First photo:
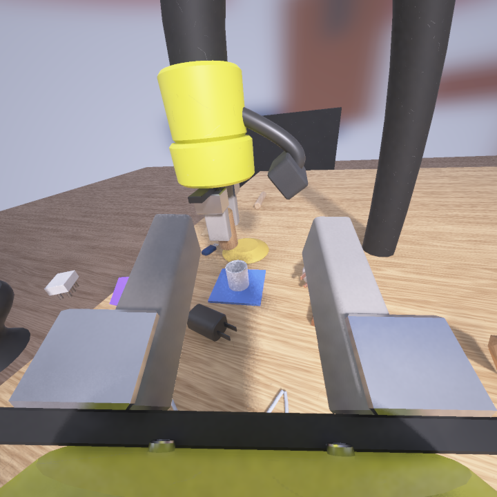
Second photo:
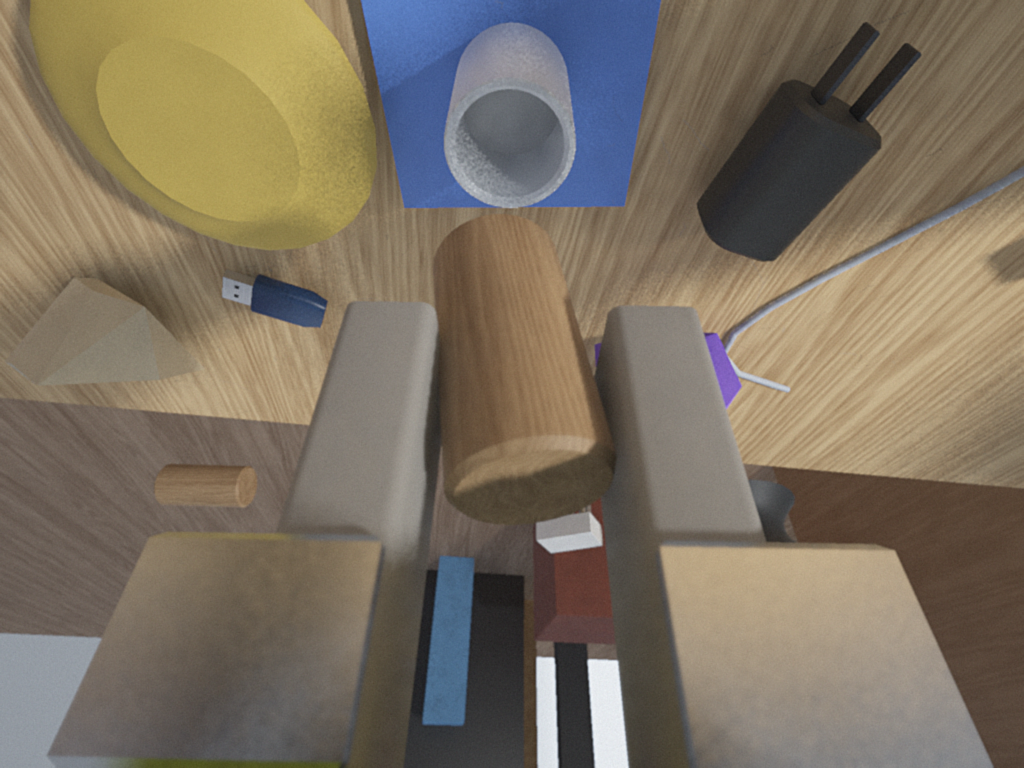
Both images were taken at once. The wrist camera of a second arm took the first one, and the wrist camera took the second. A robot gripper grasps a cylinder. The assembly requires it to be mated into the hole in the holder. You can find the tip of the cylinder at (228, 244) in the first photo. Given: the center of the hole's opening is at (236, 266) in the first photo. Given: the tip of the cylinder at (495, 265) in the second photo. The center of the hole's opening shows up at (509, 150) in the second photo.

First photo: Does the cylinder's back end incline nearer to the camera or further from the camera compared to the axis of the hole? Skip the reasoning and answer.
Nearer

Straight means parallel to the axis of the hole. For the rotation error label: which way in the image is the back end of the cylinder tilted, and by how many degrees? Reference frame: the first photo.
Left, 3°

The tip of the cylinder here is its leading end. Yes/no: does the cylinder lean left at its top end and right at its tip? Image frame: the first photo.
yes

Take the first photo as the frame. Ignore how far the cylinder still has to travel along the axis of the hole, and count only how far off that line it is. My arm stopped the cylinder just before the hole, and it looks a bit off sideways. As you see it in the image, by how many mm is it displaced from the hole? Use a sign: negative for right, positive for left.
+5 mm

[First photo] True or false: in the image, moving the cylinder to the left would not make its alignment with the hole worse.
False

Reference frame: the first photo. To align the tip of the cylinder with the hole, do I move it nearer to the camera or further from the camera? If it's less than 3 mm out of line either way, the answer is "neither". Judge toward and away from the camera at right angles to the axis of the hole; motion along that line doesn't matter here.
Nearer

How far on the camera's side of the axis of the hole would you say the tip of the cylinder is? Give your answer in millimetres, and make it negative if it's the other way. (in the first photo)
-4

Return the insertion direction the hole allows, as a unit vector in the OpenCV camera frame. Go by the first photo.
[0.09, 0.85, 0.52]

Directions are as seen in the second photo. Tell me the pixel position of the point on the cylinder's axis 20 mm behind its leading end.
(507, 337)

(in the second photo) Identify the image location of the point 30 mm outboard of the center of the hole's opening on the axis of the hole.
(506, 228)

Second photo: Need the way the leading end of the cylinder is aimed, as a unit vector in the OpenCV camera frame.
[-0.13, -0.78, 0.61]

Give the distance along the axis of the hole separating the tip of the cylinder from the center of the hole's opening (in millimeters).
33

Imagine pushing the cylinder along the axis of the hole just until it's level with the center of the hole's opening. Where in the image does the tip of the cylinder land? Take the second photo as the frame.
(500, 176)

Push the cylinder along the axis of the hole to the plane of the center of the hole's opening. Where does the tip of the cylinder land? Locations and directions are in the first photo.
(232, 265)
